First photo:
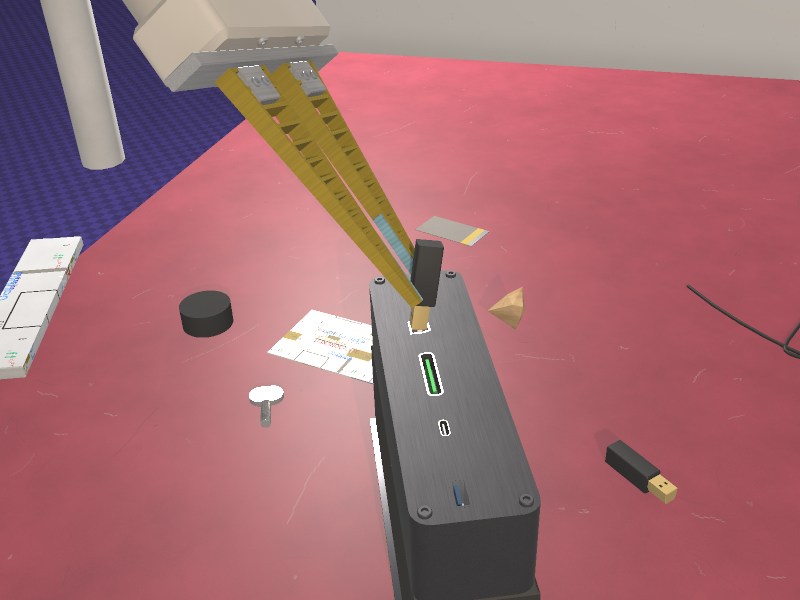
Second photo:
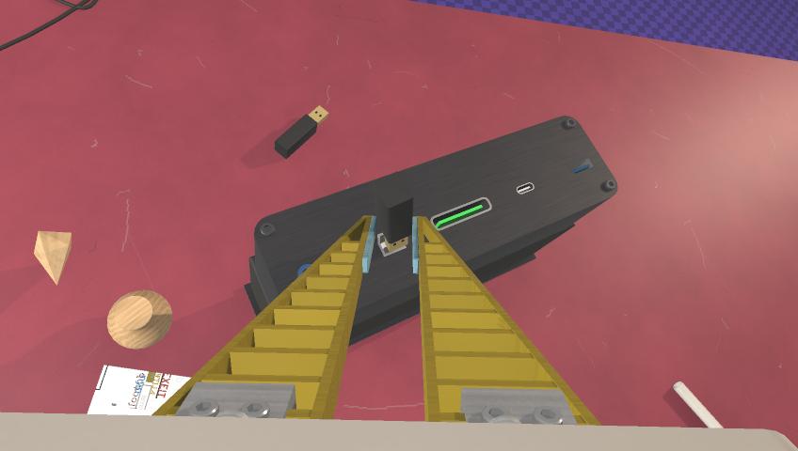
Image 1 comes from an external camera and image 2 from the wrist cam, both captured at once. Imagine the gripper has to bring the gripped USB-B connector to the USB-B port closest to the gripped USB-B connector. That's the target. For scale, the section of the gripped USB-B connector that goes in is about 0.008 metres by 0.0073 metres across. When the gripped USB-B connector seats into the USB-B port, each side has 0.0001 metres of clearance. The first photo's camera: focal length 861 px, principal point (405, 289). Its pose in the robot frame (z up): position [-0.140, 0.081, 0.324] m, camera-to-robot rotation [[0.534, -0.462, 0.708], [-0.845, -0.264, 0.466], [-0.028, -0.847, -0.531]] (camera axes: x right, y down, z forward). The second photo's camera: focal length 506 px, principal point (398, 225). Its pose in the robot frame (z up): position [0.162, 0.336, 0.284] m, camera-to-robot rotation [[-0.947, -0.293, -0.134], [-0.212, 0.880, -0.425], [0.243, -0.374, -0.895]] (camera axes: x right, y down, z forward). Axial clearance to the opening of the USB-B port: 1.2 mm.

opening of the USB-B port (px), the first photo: (419, 327)
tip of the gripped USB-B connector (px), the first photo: (418, 326)
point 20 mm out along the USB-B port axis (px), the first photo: (418, 290)
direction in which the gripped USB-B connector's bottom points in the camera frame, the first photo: [-0.13, 0.93, 0.34]
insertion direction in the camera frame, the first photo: [0.03, 0.85, 0.53]
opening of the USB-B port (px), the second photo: (390, 241)
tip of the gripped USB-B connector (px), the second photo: (394, 241)
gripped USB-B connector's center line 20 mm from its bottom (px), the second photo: (394, 218)
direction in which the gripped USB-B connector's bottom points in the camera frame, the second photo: [0.00, 0.45, 0.89]
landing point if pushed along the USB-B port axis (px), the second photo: (394, 242)
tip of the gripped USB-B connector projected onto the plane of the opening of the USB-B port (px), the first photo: (418, 329)
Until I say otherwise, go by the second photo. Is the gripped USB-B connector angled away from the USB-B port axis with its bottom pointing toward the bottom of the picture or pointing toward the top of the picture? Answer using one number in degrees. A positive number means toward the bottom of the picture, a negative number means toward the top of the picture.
4.2
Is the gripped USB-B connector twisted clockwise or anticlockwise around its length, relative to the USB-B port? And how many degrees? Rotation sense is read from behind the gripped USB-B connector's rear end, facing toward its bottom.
0.7° clockwise
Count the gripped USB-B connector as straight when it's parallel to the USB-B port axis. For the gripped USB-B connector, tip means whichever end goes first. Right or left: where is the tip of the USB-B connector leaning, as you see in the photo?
right
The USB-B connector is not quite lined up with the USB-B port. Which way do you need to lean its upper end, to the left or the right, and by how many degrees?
To the right, 14.3°
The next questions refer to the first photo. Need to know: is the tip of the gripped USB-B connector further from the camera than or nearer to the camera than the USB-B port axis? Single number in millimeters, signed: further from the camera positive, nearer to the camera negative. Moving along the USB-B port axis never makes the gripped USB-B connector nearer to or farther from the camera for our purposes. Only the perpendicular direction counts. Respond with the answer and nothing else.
-1.5
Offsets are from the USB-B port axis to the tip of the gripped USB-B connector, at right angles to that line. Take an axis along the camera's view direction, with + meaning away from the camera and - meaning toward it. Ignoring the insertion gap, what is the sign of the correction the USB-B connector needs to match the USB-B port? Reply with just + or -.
+
